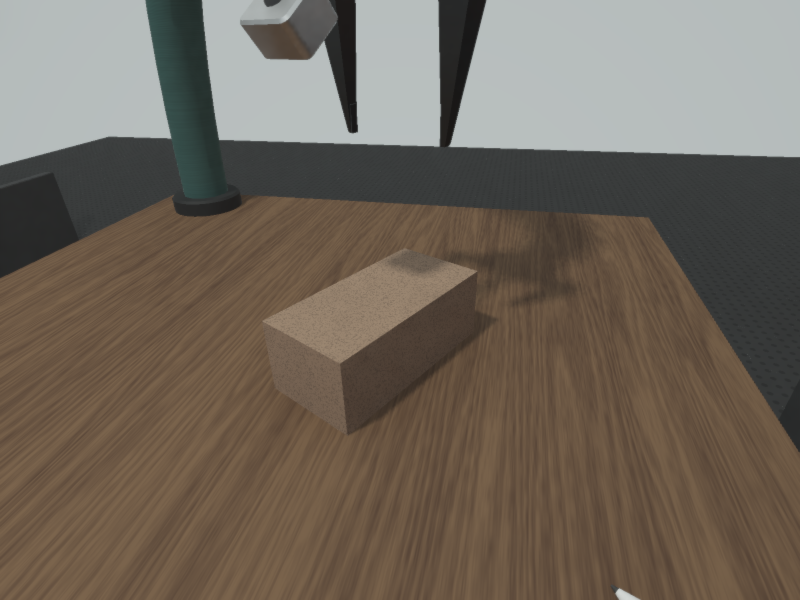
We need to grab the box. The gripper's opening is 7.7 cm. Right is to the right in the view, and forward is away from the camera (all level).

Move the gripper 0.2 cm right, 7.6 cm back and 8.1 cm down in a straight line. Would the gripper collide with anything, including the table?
No
